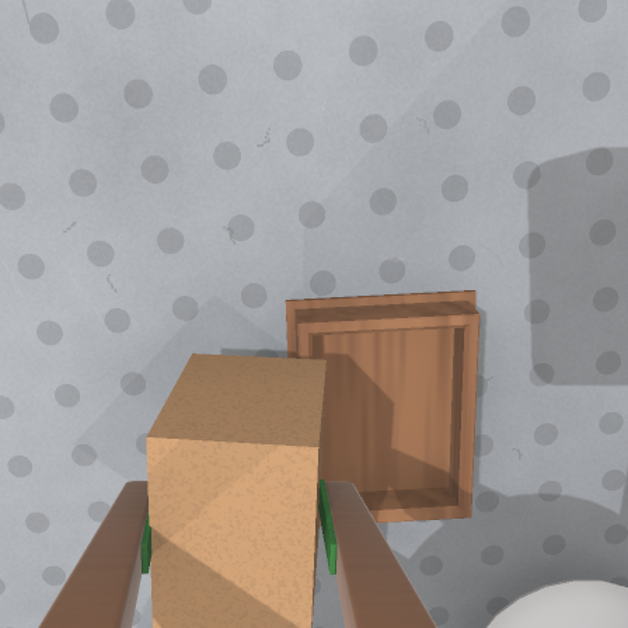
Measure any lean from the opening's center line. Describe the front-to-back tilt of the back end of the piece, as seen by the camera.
Leaning toward the camera
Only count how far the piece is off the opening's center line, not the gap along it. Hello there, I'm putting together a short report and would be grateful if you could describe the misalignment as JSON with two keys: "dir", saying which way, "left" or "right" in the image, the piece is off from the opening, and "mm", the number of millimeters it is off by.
{"dir": "left", "mm": 29.9}
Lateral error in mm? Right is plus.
-29.9 mm
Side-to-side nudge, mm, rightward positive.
29.9 mm
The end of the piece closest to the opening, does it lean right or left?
It leans right.
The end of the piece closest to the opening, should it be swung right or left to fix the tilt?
It should be swung left.
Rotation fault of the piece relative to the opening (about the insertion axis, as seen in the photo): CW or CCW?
CW
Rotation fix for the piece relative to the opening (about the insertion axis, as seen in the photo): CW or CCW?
CCW
